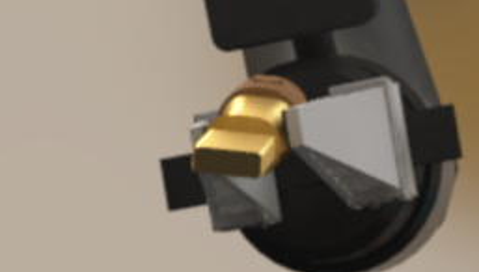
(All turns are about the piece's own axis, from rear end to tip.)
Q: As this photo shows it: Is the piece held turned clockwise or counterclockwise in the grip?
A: clockwise
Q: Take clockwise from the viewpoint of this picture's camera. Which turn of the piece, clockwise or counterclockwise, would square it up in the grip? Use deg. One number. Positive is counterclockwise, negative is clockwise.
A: +16.9
